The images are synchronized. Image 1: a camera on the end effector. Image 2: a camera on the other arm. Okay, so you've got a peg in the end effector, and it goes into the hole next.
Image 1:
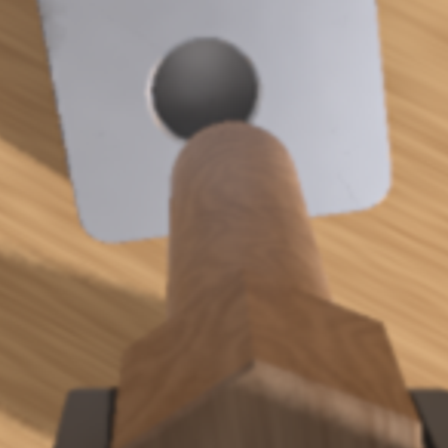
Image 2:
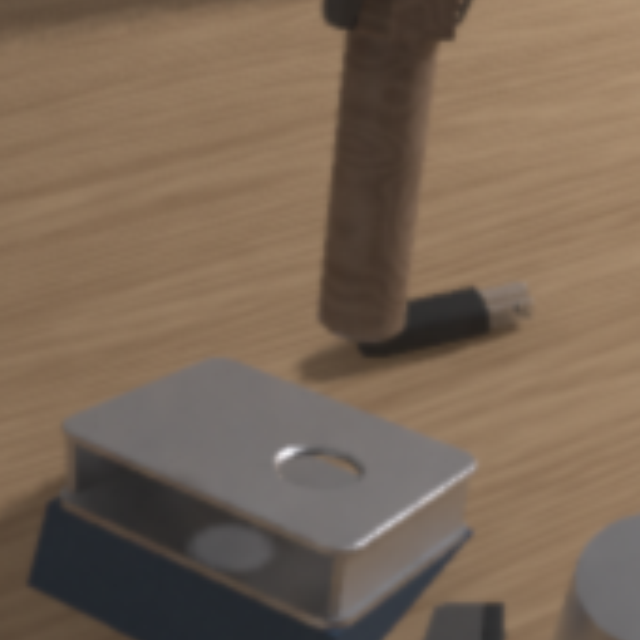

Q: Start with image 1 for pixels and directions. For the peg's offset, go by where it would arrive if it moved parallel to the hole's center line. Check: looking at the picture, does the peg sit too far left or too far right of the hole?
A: Too far right
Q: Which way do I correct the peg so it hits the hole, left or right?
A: left
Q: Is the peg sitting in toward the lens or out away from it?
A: out
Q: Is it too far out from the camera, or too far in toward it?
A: Too far out from the camera, 5 mm.
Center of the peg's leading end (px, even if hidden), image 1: [233, 179]
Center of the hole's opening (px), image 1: [204, 94]
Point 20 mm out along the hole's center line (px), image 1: [206, 123]
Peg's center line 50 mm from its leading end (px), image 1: [249, 314]
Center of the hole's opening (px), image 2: [319, 467]
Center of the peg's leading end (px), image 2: [359, 328]
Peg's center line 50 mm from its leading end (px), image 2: [383, 120]
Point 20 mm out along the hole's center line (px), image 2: [327, 393]
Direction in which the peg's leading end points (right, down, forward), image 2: [-0.16, 0.90, 0.40]
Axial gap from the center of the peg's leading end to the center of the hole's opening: 38 mm
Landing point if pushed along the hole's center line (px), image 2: [343, 468]
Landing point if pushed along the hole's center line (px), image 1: [225, 115]
